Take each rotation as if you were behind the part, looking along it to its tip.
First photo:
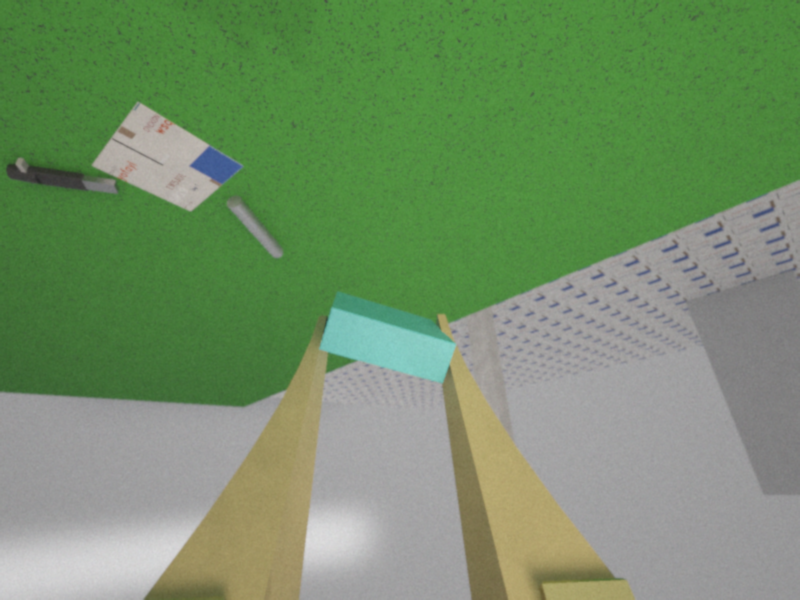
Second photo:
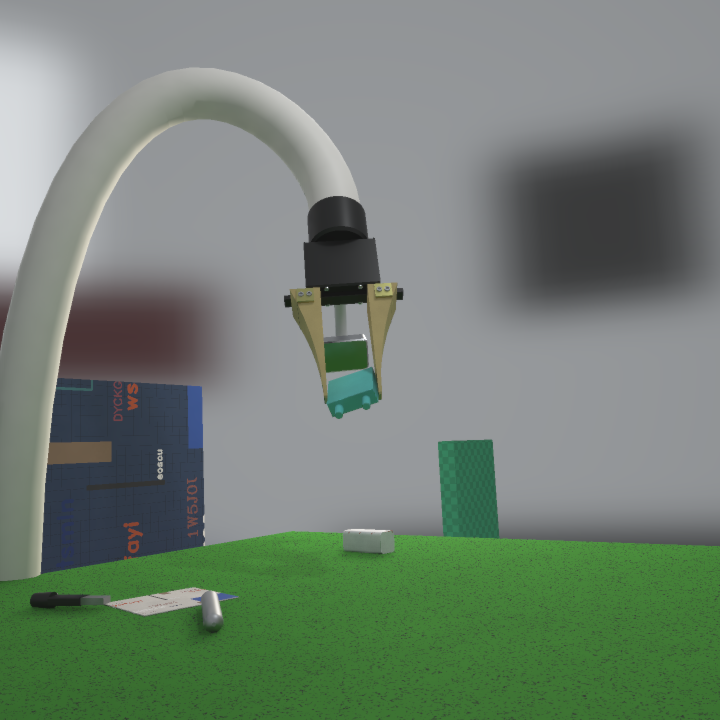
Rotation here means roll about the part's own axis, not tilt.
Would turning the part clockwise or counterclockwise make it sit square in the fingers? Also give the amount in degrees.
counterclockwise, 18 deg
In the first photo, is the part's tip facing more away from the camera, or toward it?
away
